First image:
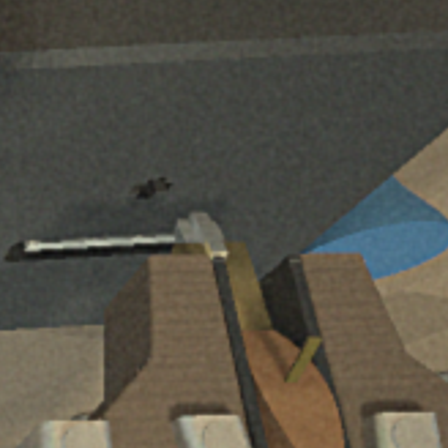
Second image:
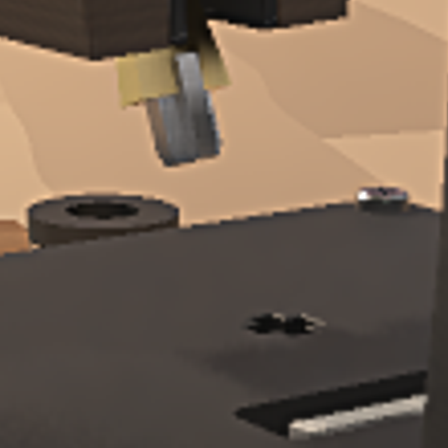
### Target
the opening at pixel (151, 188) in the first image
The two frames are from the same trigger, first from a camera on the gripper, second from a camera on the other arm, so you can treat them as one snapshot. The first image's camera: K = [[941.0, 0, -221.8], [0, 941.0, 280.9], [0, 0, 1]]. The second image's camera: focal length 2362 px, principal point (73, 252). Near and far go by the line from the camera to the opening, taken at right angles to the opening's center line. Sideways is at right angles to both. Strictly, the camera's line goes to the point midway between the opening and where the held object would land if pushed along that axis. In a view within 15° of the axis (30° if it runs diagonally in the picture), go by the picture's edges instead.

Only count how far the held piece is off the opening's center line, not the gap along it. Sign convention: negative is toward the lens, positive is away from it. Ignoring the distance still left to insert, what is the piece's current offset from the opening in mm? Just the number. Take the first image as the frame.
-10.2
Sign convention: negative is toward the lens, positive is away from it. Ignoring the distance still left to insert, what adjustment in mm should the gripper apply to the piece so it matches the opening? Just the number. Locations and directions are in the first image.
10.2
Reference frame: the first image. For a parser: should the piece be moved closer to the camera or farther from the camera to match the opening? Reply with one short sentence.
It should be moved farther from the camera.
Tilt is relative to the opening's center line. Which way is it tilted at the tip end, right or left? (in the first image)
left
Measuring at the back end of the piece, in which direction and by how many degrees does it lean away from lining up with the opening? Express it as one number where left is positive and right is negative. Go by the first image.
-7°
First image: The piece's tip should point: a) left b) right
b
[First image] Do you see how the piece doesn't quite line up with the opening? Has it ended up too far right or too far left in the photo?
It's ended up too far right.
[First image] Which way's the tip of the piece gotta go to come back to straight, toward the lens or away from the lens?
Toward
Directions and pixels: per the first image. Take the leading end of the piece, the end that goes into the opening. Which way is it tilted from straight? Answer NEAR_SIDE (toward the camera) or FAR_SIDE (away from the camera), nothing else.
FAR_SIDE
